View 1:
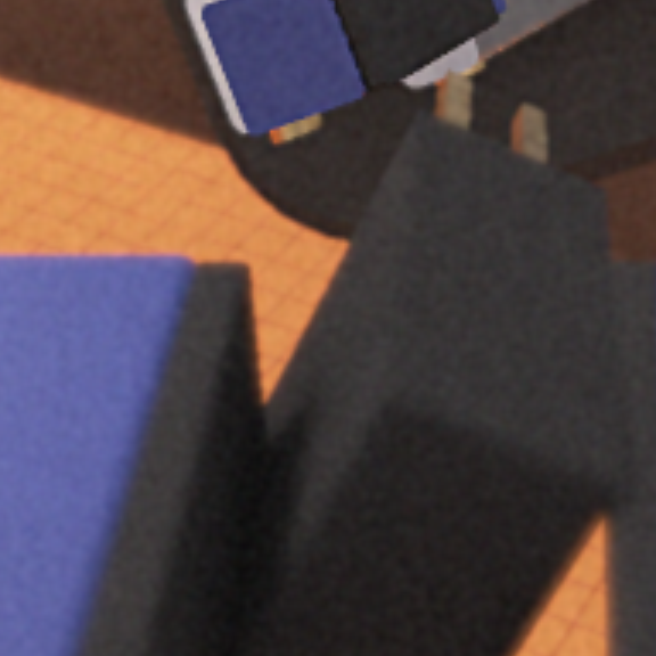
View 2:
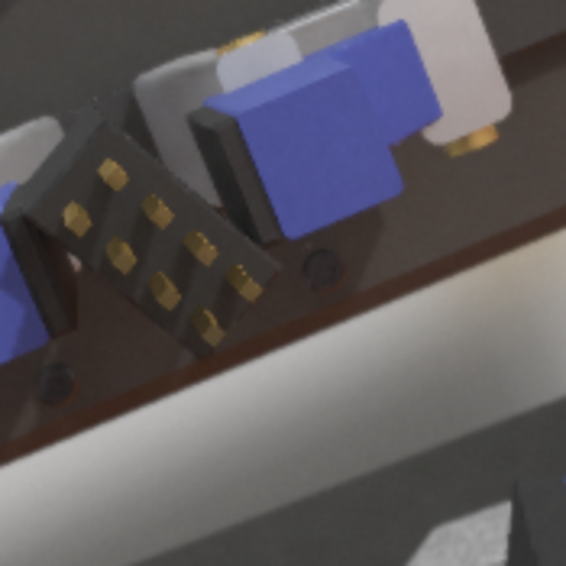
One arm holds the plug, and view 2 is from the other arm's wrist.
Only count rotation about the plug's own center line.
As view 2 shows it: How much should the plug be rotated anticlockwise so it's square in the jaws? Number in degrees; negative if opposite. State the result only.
-27.1
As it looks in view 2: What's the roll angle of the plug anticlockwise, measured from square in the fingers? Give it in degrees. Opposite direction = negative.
27.1
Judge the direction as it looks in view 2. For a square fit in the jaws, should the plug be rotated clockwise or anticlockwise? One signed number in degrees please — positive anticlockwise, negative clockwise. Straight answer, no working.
-27.1
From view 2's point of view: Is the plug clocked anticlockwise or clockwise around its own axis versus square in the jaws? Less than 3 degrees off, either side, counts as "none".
anticlockwise
